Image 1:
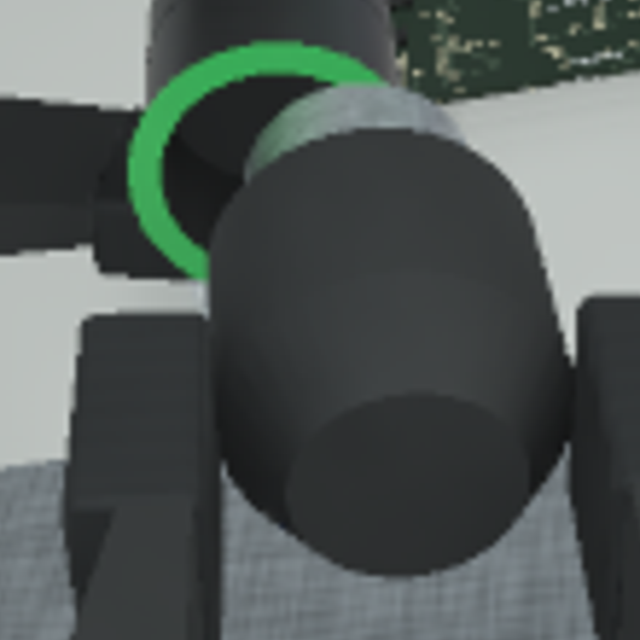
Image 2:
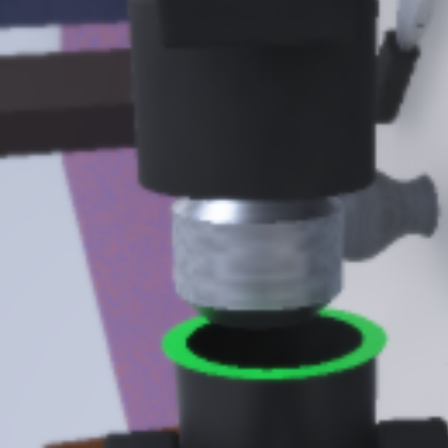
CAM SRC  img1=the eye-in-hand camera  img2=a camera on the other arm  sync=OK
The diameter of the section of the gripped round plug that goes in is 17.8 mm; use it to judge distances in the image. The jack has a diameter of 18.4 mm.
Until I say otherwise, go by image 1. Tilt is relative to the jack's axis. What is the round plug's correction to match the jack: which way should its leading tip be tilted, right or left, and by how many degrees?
Right, 1.7 degrees
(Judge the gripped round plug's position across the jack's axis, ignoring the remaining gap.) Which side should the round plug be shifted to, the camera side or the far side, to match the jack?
The far side, 1.0 mm.
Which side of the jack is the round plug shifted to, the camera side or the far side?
The camera side, 1.0 mm.
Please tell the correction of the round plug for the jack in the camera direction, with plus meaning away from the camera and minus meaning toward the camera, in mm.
+1.0 mm
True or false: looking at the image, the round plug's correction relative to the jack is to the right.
False
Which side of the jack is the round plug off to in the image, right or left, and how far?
Right, 6.1 mm
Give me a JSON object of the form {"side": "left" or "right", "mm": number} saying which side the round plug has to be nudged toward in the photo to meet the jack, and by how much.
{"side": "left", "mm": 6.1}
